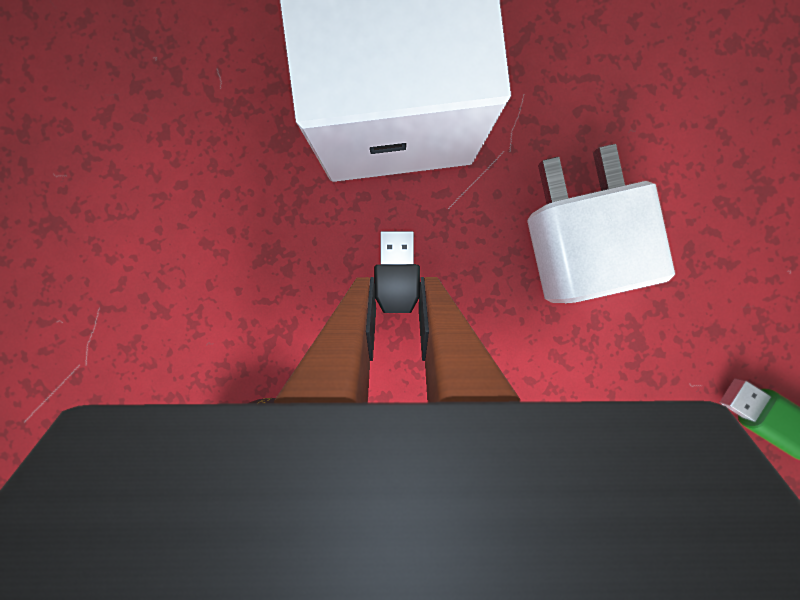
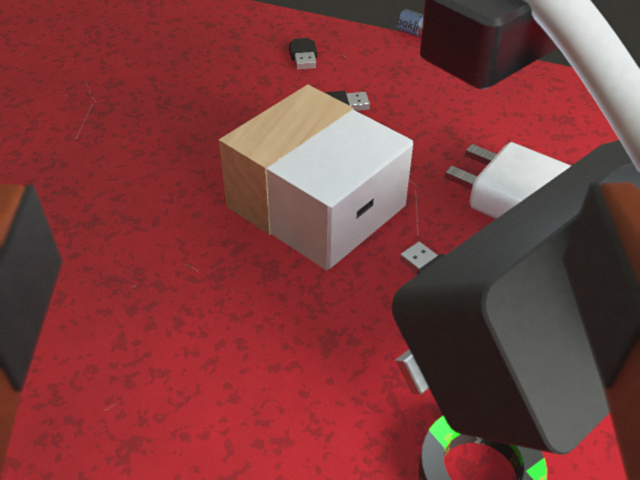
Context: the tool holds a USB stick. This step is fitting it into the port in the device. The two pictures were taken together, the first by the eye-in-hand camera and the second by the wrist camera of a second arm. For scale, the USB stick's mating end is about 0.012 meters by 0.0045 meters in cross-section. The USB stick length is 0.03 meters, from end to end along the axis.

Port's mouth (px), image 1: (388, 148)
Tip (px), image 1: (397, 232)
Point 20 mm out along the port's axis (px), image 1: (395, 207)
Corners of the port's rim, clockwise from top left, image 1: (369, 147), (406, 142), (406, 149), (370, 154)
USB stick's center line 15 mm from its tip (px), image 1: (397, 273)
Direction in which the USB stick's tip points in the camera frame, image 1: [0.00, -1.00, -0.02]
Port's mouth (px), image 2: (365, 208)
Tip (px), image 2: (409, 250)
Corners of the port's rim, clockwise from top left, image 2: (356, 211), (373, 197), (373, 205), (356, 219)
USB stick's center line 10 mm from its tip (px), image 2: (425, 263)
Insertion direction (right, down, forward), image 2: [-0.75, -0.48, 0.46]
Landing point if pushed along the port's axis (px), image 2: (363, 223)
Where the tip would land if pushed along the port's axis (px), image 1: (387, 161)
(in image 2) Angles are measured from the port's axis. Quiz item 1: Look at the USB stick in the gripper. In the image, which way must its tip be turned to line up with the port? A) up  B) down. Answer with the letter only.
B
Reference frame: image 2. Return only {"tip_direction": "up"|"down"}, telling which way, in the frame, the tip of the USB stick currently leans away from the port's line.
{"tip_direction": "up"}
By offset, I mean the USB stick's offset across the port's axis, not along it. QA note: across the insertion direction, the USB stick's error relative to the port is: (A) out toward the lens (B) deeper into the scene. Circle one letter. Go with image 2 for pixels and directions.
B
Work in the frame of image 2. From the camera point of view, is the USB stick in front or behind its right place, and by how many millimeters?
Behind, 6.7 mm
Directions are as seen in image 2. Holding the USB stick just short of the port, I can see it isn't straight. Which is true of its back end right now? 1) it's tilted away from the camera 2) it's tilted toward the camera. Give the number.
2
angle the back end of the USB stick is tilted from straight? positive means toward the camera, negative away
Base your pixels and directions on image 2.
+4°
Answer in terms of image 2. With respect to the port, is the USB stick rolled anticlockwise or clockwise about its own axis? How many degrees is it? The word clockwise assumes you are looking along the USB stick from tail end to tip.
0 deg
